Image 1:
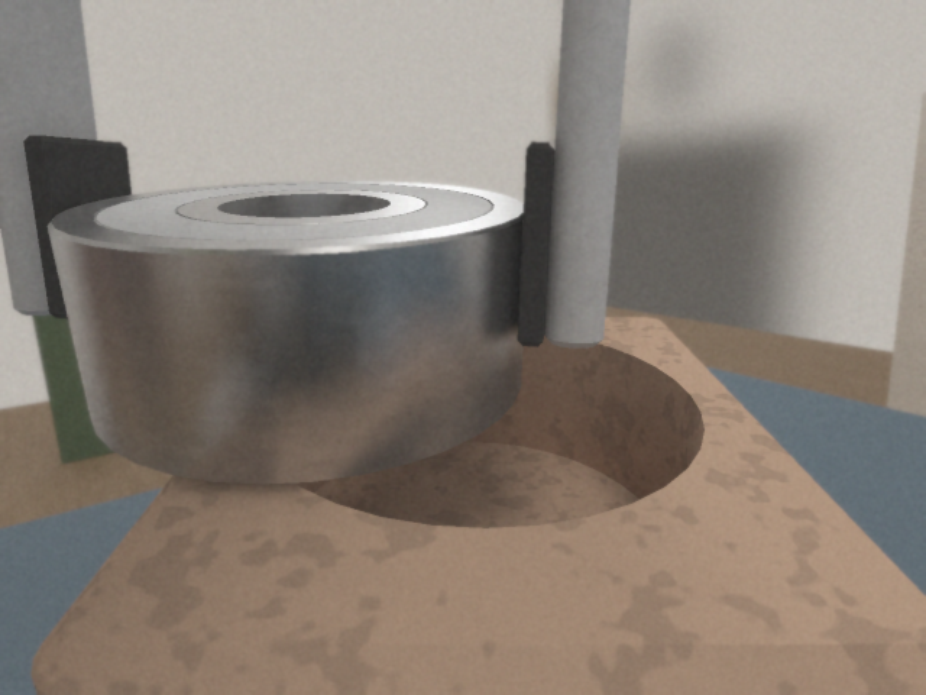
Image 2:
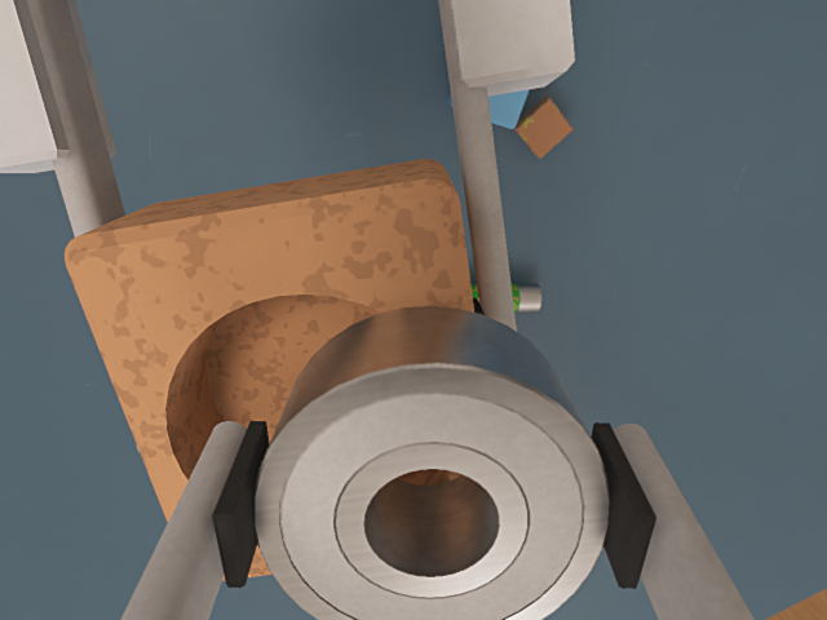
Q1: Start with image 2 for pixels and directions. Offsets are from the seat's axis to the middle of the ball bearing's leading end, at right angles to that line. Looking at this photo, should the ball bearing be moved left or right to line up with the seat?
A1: It should be moved left.
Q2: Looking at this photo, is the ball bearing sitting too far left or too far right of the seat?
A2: It's sitting too far right.
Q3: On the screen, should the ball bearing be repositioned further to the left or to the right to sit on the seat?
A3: It should be repositioned further to the left.
